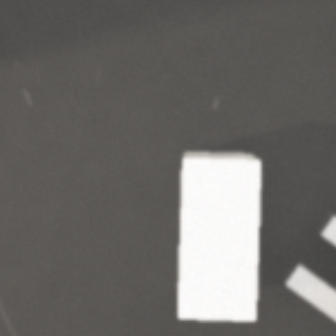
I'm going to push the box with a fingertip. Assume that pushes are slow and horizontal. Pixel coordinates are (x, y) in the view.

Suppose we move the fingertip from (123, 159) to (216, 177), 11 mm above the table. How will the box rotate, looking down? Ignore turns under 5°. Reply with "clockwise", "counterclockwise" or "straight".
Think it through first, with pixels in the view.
In the view, it goes mostly right.
The center of mass is at (217, 229).
The push's line passes above the center of mass.
Pushing right, above the center of mass, turns it clockwise.
Answer: clockwise
